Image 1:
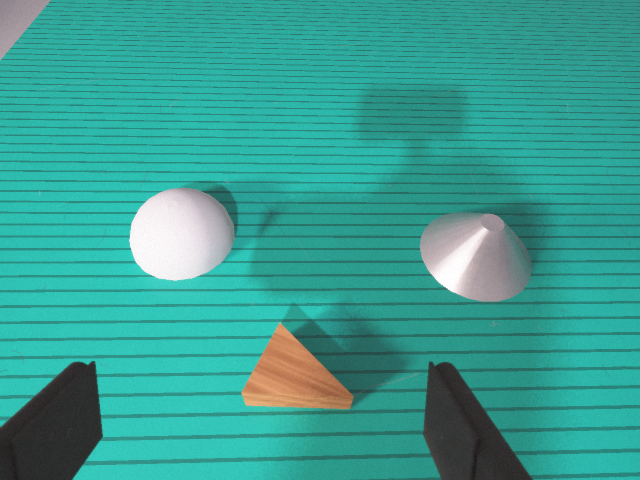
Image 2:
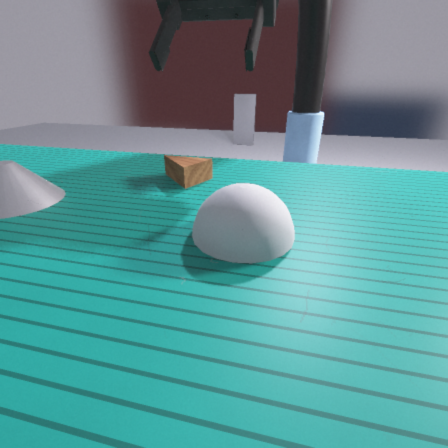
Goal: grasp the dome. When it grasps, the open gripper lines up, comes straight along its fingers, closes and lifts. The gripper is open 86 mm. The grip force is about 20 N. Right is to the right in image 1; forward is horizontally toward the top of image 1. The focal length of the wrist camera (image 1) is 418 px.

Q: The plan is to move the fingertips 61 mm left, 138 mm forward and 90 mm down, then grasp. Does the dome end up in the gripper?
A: Yes
